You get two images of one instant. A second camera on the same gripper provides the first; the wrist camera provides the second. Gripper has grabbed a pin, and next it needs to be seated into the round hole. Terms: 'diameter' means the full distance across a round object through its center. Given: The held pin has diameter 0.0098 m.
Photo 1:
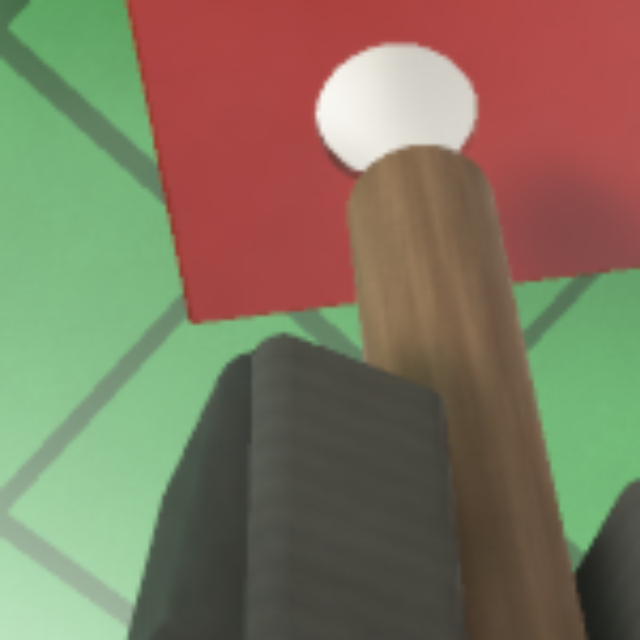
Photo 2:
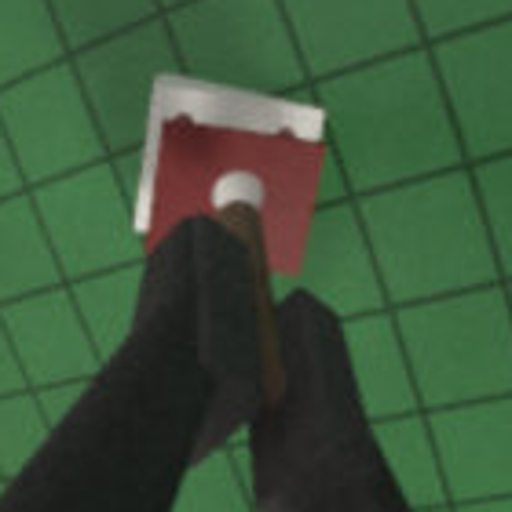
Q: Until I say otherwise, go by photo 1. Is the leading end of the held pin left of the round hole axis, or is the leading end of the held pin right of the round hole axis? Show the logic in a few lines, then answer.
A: Tip at (421,211), round hole at (397,118)
Gap along the axis ≈ 14.9 mm
Pushed straight in, it lands at (411,105)
Its miss has a component of 15.6 px right
Scale that way ≈ 14.19 px/mm
Offset = 15.6 / 14.19 = 1.1 mm
Answer: right
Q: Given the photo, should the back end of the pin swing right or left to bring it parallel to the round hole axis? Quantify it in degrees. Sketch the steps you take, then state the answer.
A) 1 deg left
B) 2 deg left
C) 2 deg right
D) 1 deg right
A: Tip at (421,211)
30 mm back along its center line: (462,464)
If it were straight, that would be at (444,474)
The difference has a component of 18.0 px right
At about 17.61 px/mm, that's 18.0 / 17.61 = 1.0 mm
Its back end leans asin(1.0 / 30) = 2° that way, so its tip points left
Answer: B
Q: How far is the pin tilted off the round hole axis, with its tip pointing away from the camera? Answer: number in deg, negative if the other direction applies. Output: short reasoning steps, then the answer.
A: If it were straight, the pin would be seen about 30° from end-on
It's seen about 29° from end-on
Its back end leans 30 - 29 = 1° toward the camera, so its tip points away from the camera
Answer: 1
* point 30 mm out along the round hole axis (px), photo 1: (415,347)
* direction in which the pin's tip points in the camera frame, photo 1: [-0.05, -0.60, 0.80]
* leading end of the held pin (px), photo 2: (237,222)
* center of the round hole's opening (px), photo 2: (238,196)
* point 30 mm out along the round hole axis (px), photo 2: (249,246)
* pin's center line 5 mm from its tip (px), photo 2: (238,231)
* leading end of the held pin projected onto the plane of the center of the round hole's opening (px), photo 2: (233,198)
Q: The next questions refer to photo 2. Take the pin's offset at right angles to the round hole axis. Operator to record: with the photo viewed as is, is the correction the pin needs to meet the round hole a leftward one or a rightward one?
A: Rightward
